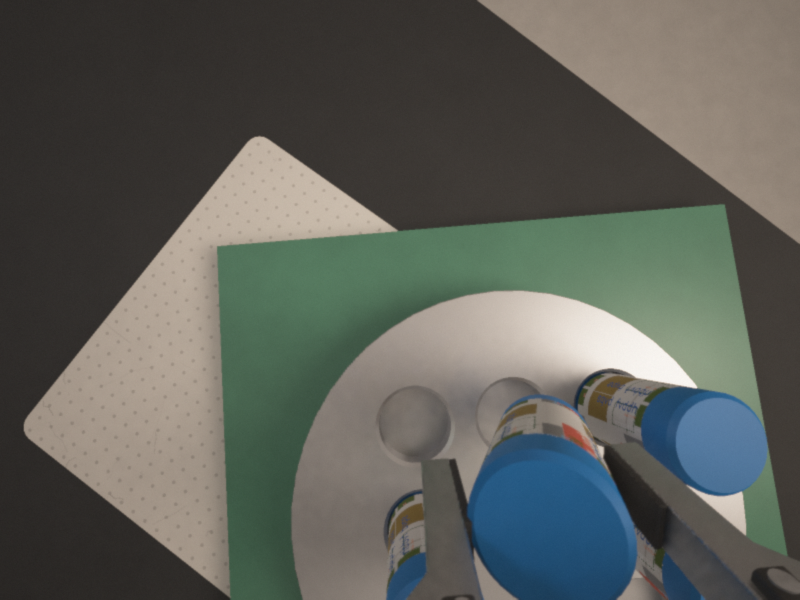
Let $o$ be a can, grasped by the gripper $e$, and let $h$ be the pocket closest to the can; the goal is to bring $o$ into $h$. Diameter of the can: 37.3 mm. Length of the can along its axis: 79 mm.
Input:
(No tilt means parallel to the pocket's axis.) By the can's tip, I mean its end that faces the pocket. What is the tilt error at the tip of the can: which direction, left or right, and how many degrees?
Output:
Right, 22°
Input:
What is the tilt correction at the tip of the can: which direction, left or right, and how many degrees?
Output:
Left, 22°
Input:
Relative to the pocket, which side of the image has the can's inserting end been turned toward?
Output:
Right
